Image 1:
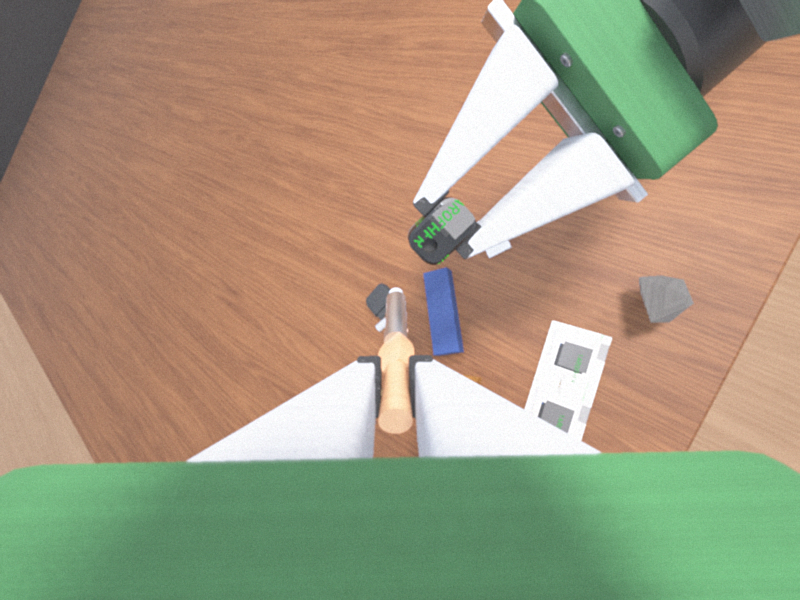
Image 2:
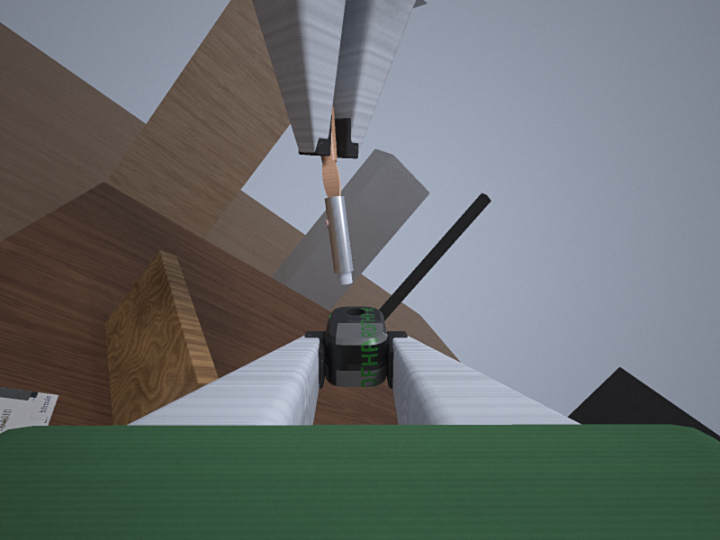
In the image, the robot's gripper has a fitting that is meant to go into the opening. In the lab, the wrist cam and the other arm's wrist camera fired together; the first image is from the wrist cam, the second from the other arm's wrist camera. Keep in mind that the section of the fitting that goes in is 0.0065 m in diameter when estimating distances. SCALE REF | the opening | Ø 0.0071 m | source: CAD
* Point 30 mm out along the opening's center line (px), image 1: (437, 258)
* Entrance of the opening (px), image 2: (355, 311)
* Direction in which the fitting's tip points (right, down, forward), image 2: [0.12, 0.99, 0.09]
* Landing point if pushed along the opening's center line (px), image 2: (345, 290)
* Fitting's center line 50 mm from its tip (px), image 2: (330, 172)

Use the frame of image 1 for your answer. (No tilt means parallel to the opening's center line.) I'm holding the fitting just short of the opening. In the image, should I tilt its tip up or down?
Down

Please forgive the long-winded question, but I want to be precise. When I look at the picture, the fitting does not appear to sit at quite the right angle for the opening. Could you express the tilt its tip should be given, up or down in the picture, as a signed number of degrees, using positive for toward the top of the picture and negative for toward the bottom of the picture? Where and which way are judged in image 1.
-11°
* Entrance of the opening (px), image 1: (429, 245)

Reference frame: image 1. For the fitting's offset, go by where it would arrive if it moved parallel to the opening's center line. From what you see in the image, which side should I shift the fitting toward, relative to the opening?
The right
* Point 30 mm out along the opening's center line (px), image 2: (355, 232)
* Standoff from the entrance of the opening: 3.1 mm

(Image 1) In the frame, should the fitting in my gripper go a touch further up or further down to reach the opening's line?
up

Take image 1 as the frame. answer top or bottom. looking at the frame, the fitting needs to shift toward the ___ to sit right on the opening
top
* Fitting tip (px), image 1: (396, 293)
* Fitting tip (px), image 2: (345, 283)
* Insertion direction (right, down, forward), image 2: [-0.01, 0.97, 0.22]
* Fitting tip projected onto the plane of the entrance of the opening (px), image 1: (396, 292)

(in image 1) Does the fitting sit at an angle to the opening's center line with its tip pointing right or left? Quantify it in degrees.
0°
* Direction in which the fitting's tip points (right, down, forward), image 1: [-0.01, -0.45, 0.89]
